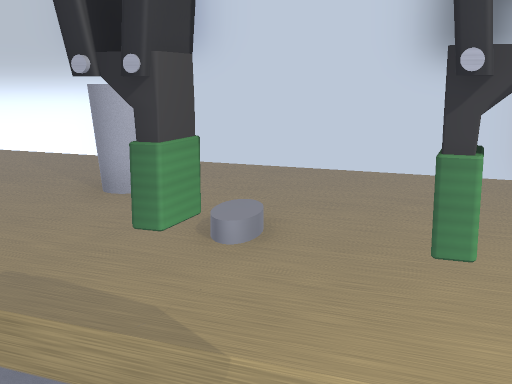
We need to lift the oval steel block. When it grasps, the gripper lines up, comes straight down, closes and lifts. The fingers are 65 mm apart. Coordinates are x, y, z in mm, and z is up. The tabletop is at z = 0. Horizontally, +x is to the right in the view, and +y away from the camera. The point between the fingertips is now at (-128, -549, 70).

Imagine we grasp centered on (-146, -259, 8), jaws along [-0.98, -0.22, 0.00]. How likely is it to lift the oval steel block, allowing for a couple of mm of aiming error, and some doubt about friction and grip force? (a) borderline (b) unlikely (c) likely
c

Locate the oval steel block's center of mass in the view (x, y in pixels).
(237, 219)
